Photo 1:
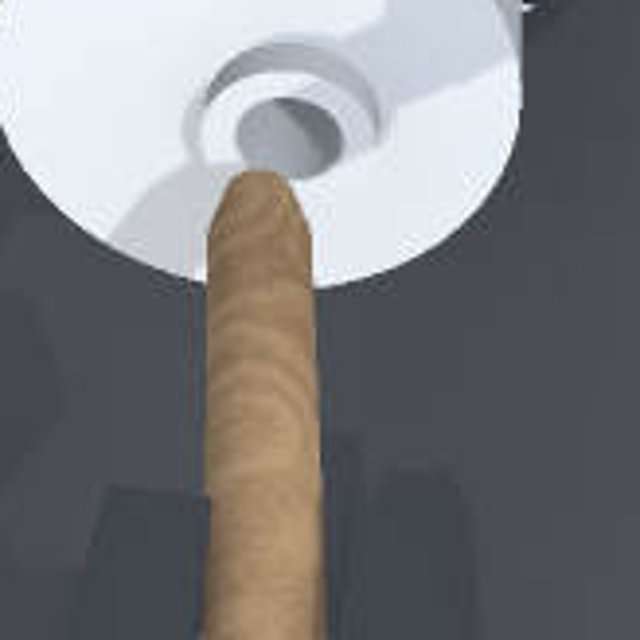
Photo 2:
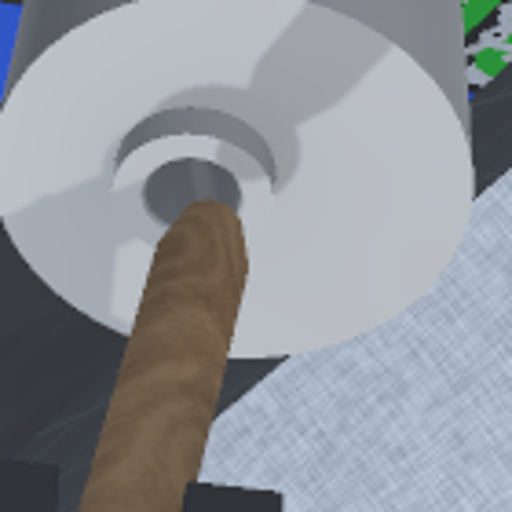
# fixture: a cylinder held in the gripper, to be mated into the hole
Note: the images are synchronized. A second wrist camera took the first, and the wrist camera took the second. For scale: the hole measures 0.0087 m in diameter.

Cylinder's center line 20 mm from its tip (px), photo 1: (261, 370)
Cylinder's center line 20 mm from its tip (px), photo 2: (168, 384)
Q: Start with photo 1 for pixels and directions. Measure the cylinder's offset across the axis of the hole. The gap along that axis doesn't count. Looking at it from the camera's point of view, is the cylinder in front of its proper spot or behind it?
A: behind
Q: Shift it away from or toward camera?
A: Toward
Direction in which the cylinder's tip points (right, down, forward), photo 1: [0.03, -0.75, 0.67]
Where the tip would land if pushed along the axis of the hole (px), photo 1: (264, 154)
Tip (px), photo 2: (211, 224)
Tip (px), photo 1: (258, 194)
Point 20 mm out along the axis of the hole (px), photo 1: (264, 307)
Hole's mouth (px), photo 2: (192, 197)
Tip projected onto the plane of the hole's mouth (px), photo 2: (215, 186)
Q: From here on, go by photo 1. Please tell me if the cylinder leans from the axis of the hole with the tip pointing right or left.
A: Left
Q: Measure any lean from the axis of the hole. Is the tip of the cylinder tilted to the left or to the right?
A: The tip is tilted to the left.
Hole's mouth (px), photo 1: (288, 142)
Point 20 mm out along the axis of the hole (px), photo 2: (176, 354)
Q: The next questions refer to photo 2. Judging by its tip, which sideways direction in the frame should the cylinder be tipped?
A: Left
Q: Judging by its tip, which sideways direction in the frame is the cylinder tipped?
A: Right
